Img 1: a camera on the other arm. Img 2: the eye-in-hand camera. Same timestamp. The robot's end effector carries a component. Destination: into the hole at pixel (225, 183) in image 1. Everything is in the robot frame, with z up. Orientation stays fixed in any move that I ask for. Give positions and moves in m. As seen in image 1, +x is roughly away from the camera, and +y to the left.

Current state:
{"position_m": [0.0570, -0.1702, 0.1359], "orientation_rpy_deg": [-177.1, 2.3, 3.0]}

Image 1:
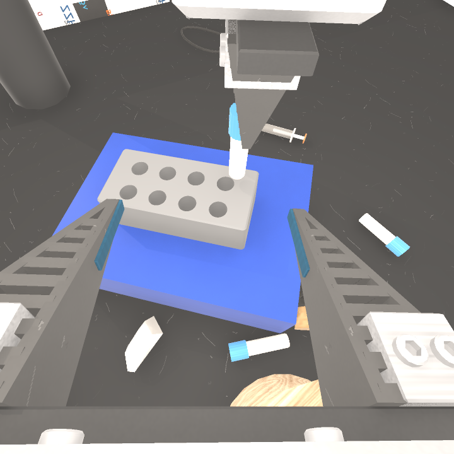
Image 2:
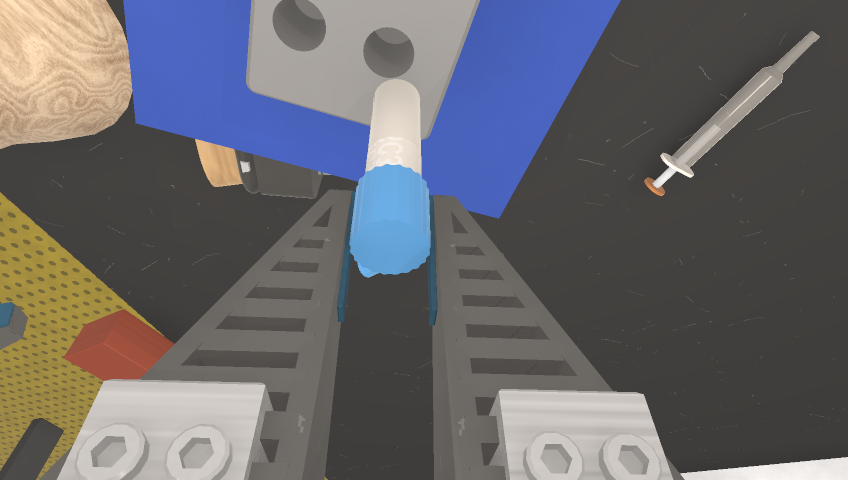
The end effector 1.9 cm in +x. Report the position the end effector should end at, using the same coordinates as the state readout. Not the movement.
[0.0760, -0.1702, 0.1359]
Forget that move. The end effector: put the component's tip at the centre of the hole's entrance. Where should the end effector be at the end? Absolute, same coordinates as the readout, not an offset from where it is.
[0.0538, -0.1627, 0.1287]
